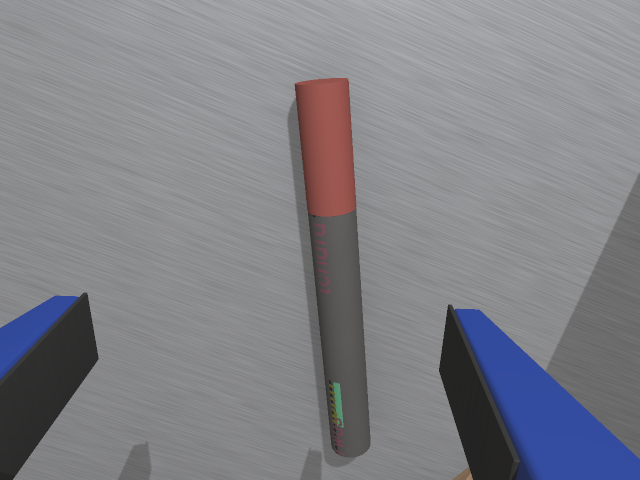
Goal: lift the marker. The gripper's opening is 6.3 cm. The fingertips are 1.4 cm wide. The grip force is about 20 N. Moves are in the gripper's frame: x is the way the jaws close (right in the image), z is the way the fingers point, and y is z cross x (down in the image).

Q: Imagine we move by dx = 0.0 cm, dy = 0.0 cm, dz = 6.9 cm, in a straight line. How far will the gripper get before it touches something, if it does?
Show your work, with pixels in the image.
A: Path of the gripper's tip: (267, 332) to (294, 208)
Height above the table: 8.8 cm to 1.9 cm
Nothing is in the way.
Answer: All the way
